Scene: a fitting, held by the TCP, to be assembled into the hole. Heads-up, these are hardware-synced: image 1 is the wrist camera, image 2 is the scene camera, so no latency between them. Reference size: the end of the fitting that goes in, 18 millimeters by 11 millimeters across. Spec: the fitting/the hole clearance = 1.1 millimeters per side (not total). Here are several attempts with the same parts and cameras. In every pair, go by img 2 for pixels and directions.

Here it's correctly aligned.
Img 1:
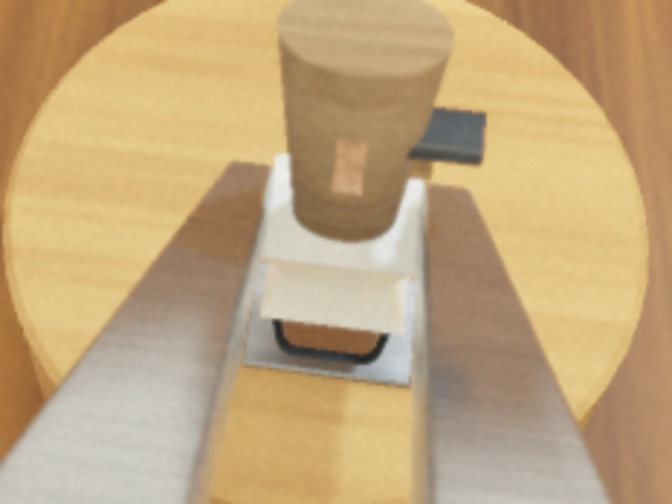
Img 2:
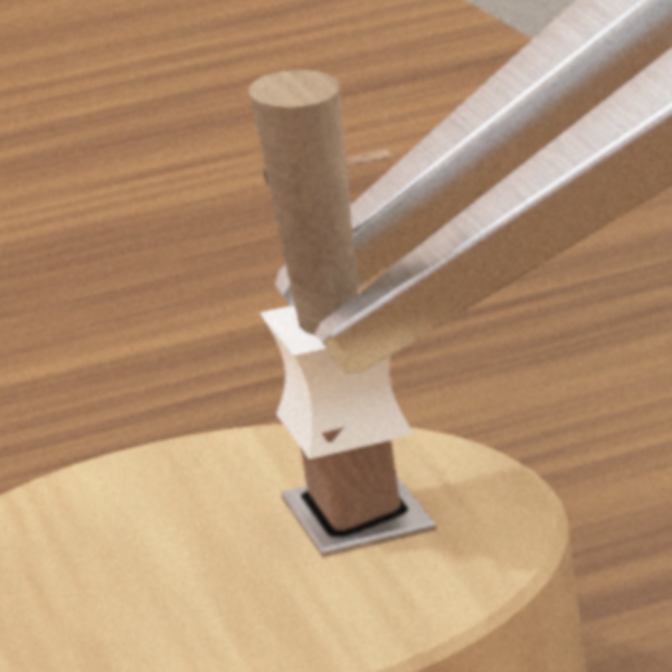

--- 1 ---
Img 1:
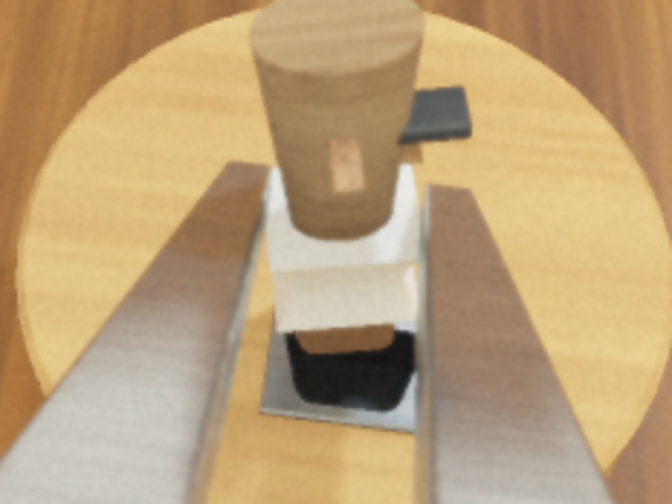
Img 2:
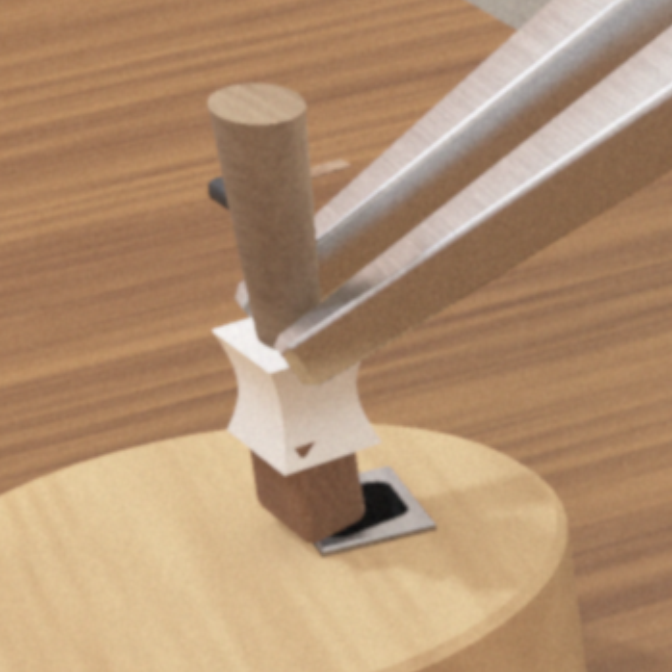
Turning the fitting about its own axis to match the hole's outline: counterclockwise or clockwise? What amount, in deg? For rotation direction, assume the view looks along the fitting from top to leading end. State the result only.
clockwise, 11 degrees

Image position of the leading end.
(315, 512)

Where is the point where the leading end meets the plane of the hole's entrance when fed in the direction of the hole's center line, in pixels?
(316, 520)

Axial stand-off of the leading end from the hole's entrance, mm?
1.2 mm

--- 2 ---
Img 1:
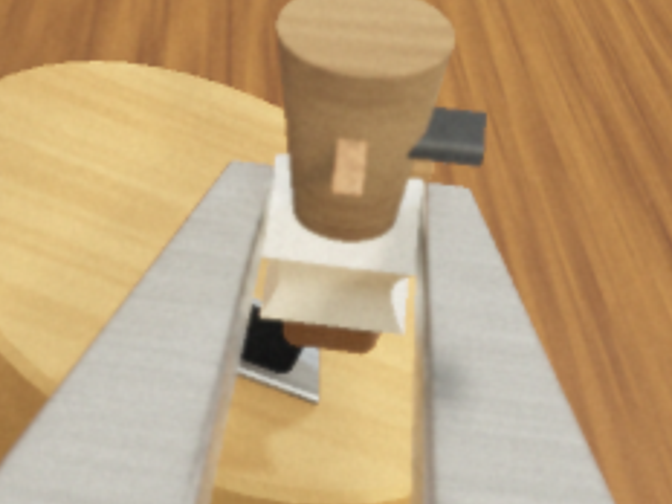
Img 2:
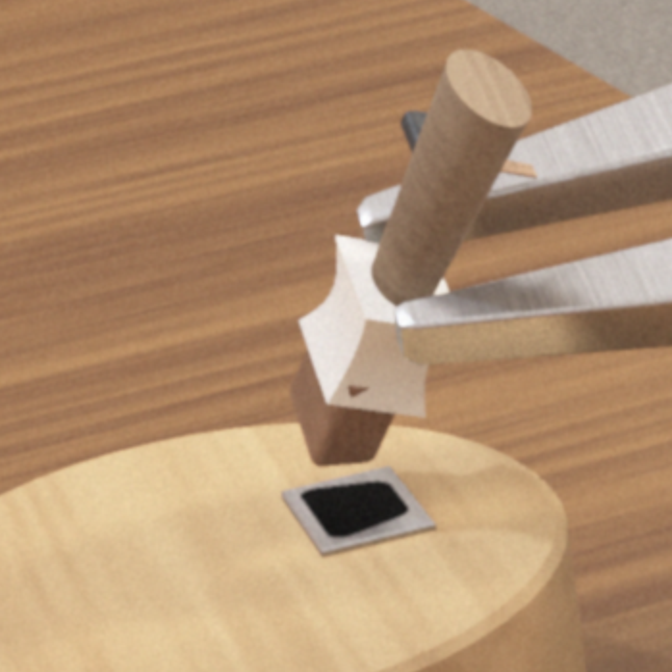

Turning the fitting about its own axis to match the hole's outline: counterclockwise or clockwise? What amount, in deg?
0 degrees

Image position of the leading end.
(332, 432)

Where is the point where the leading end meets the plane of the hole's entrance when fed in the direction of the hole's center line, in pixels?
(340, 481)

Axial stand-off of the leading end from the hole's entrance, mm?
8.0 mm
